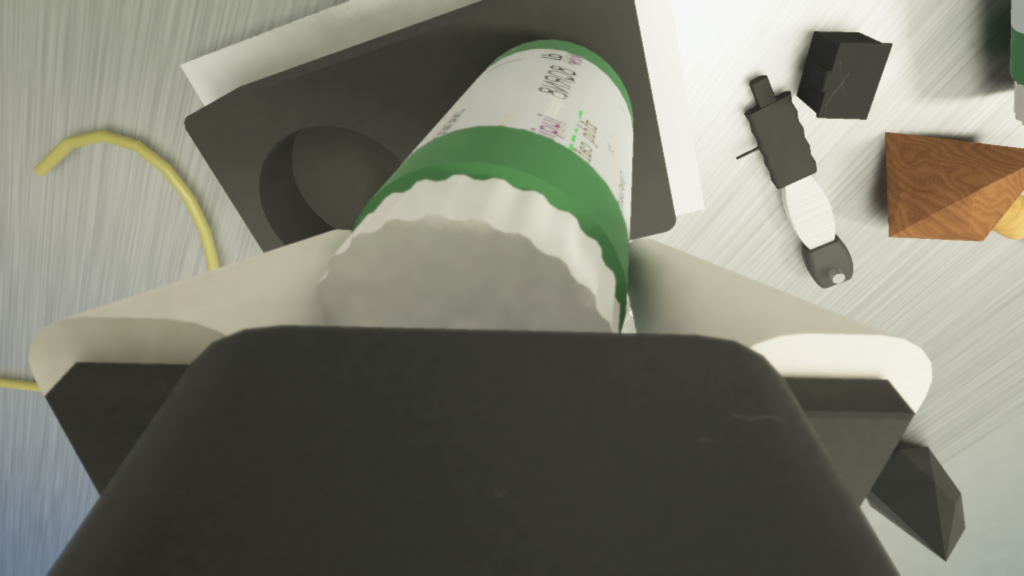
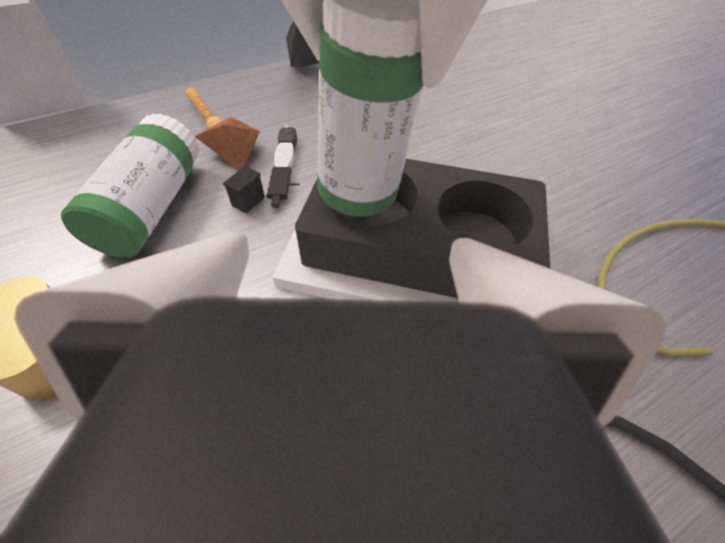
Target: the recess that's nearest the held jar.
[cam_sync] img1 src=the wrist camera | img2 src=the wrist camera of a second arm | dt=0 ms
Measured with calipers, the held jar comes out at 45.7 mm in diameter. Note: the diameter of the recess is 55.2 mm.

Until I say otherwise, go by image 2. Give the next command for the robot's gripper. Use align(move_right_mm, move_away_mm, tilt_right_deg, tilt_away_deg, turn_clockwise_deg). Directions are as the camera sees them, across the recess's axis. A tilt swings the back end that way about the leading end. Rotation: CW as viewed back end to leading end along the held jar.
align(9.0, 8.0, -5, 3, 0)
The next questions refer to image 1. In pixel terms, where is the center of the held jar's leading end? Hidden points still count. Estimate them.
(549, 125)
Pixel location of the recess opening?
(537, 152)
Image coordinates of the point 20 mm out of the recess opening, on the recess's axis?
(533, 179)
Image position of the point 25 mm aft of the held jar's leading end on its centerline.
(536, 158)
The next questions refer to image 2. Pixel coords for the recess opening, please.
(372, 191)
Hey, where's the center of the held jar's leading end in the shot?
(357, 188)
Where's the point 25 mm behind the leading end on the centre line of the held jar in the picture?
(361, 154)
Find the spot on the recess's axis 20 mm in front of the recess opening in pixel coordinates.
(373, 164)
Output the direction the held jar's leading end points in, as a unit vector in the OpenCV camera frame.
[-0.11, 0.55, 0.83]
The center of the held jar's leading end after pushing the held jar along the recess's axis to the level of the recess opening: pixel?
(357, 200)
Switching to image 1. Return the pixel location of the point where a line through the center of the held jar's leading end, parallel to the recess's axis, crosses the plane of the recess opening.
(550, 115)
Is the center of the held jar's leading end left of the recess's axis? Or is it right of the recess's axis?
right
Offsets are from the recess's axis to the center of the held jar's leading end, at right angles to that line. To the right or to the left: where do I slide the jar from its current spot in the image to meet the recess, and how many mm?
To the left, 3 mm
